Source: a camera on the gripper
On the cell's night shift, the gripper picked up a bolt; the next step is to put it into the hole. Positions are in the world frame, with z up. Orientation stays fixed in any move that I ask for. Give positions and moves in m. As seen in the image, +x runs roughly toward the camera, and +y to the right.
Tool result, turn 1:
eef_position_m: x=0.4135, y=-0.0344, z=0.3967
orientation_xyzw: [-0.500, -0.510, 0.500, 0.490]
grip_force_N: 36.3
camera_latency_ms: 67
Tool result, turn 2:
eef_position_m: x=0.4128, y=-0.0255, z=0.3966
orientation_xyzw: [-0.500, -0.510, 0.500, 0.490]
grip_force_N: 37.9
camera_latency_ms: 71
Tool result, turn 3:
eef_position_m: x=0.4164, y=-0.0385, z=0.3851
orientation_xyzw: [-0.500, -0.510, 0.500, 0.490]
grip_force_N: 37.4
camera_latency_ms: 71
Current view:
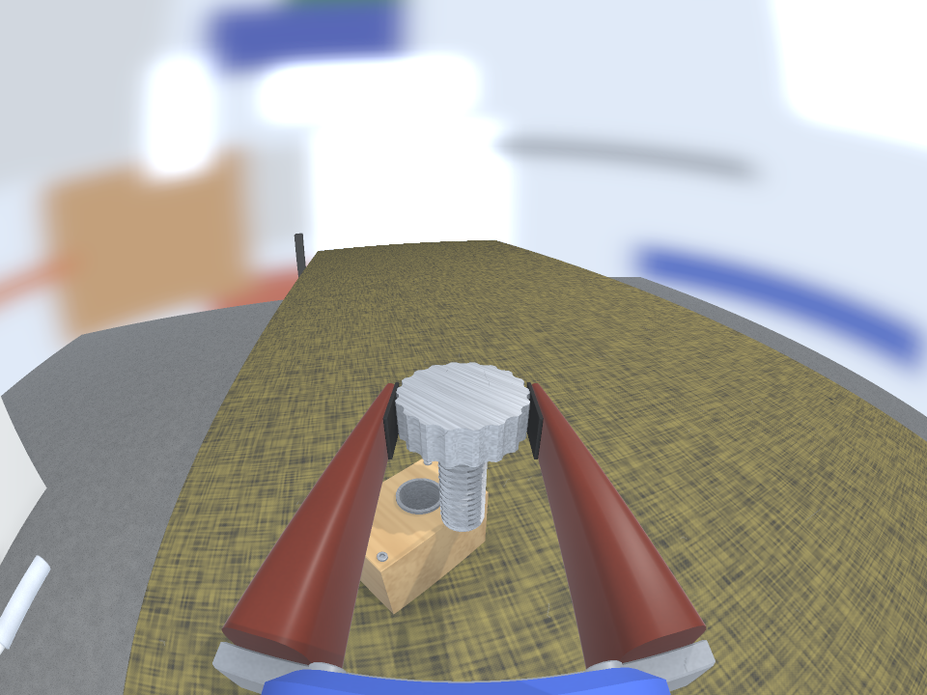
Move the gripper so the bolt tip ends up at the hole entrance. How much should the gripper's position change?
x=-0.0200, y=-0.0220, z=-0.0064
